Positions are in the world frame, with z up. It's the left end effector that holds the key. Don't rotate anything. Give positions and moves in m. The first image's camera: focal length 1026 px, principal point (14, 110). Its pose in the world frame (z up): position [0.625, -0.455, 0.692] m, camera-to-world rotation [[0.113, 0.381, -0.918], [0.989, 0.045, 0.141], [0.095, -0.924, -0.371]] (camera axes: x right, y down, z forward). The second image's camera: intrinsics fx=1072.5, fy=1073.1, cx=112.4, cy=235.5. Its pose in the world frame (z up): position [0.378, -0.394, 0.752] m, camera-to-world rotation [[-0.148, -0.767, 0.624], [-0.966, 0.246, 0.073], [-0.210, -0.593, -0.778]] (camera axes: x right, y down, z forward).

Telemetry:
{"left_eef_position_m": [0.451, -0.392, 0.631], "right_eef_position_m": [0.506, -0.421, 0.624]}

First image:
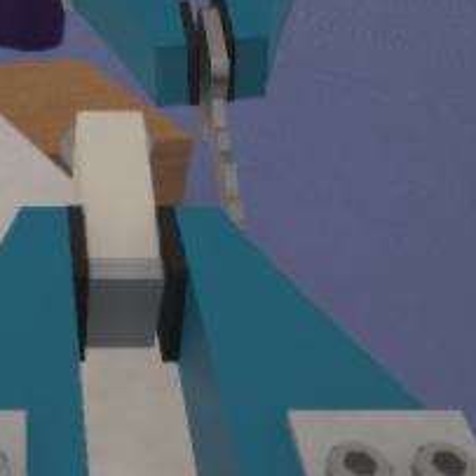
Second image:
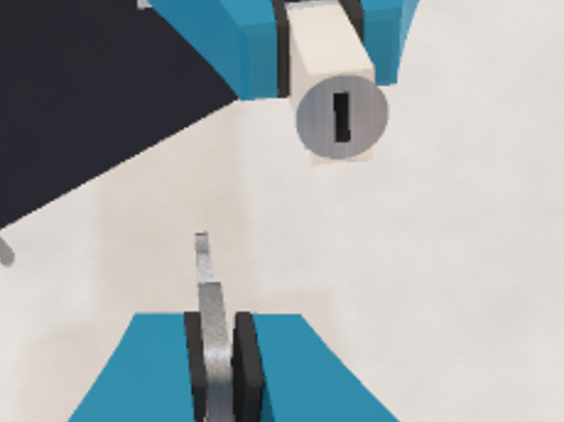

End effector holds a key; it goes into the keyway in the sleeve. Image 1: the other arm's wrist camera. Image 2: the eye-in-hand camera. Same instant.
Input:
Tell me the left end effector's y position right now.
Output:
-0.392
